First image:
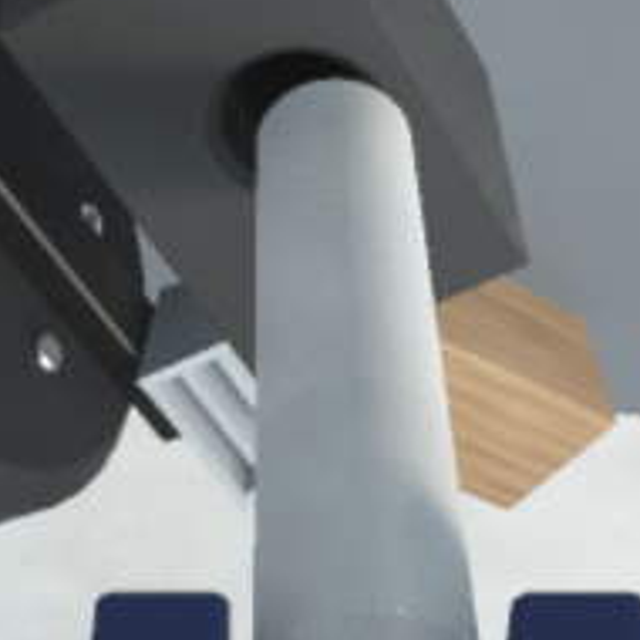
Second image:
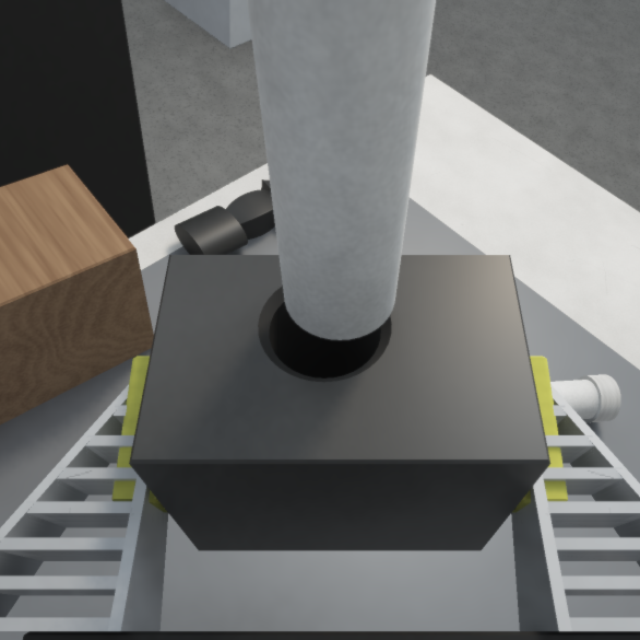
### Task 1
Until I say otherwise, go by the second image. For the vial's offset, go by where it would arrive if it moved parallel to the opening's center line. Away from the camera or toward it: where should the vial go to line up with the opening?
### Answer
Toward it
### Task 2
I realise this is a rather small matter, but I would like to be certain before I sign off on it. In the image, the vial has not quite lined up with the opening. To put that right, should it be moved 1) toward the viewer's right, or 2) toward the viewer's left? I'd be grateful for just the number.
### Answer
2
